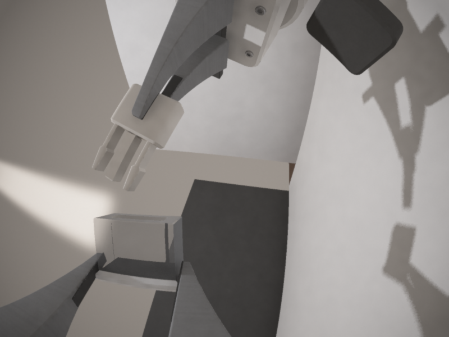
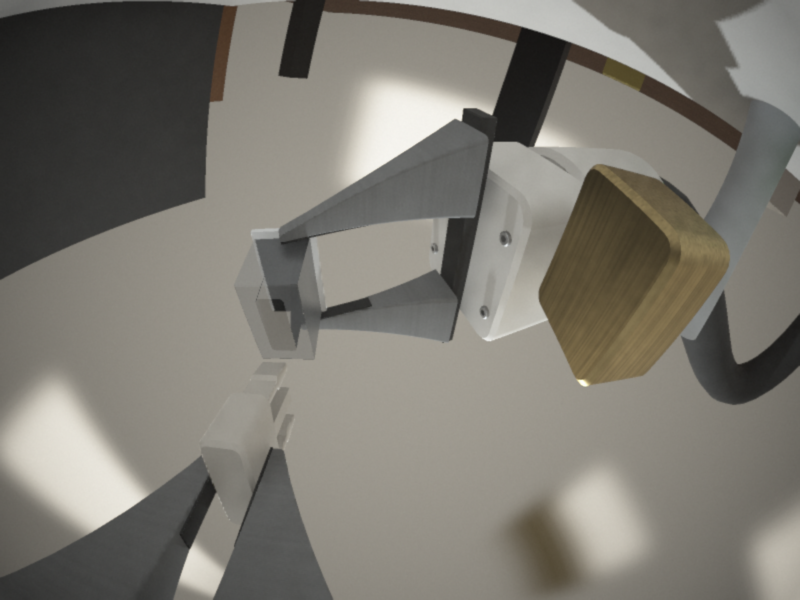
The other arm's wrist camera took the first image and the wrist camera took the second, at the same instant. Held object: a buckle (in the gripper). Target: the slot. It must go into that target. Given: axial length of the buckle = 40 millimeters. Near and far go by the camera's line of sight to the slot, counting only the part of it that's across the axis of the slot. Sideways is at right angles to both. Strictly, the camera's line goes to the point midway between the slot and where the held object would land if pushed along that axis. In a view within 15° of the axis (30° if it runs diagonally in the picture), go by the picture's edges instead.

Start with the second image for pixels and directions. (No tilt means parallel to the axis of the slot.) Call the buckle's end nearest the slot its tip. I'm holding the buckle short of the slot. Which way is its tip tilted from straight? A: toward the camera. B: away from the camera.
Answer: B

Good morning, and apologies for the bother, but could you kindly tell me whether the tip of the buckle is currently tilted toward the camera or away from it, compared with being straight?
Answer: Away

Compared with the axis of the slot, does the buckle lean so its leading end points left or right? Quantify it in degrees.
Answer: right, 10°

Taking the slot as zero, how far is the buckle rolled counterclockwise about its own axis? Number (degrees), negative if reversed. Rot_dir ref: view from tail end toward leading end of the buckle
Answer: 0

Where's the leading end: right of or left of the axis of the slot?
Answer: right

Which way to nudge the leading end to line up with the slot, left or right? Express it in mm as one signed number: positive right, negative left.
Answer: -4.6

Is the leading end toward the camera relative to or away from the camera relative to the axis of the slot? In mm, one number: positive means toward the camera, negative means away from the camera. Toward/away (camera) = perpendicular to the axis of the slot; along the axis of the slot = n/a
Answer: -11.2

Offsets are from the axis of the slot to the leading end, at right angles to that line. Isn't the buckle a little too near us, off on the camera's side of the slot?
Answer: No
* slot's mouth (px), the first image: (138, 217)
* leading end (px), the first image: (112, 179)
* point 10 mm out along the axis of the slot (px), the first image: (138, 193)
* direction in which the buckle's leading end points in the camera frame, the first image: [-0.46, 0.88, -0.10]
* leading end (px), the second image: (278, 392)
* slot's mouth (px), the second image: (276, 326)
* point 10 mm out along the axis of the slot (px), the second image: (270, 353)
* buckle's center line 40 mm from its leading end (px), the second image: (234, 490)
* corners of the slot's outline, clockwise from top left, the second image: (254, 298), (282, 298), (297, 350), (272, 350)
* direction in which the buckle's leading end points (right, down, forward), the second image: [-0.04, -0.32, 0.95]
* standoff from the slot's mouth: 15.3 mm
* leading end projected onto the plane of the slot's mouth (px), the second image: (286, 351)
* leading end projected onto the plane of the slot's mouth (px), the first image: (112, 216)

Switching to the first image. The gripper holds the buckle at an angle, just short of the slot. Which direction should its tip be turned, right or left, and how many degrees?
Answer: Right, 25 degrees

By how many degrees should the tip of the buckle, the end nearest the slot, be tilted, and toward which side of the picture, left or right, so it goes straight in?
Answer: 25° to the right
